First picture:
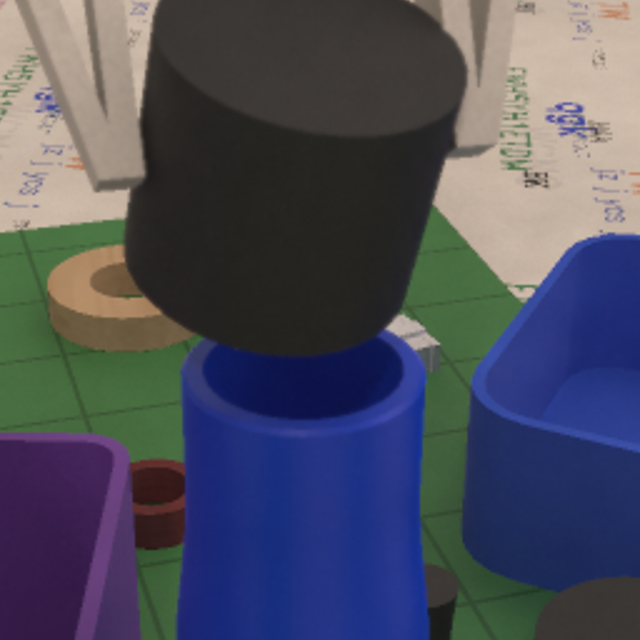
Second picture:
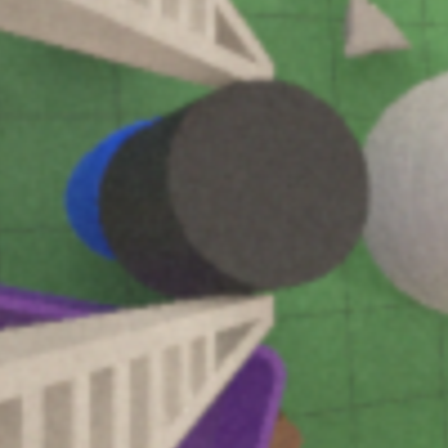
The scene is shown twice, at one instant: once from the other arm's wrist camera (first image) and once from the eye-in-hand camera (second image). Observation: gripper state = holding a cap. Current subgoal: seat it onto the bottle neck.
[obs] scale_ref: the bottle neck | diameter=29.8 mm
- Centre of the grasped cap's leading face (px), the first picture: (266, 261)
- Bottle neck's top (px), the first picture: (303, 367)
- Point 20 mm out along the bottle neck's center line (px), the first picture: (304, 215)
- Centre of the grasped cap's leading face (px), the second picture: (198, 208)
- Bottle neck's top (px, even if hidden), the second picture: (197, 188)
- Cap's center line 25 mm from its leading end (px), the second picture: (263, 186)
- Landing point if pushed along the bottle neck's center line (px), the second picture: (185, 209)
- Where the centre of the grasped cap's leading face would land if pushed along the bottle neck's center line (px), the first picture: (267, 362)

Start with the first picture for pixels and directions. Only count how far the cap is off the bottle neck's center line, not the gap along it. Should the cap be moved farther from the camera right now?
No

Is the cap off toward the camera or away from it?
away

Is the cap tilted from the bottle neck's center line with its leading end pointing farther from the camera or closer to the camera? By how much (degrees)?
Farther, 12 degrees

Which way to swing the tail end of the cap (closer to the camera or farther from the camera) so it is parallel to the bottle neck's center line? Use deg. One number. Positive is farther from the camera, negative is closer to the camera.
12

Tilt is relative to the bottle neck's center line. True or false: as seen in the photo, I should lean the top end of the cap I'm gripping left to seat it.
True

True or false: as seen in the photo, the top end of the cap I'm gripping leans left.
False

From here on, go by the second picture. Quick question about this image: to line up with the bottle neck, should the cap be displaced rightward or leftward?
It should be displaced rightward.

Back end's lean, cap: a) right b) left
a

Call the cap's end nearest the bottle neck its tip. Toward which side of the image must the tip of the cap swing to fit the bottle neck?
Right
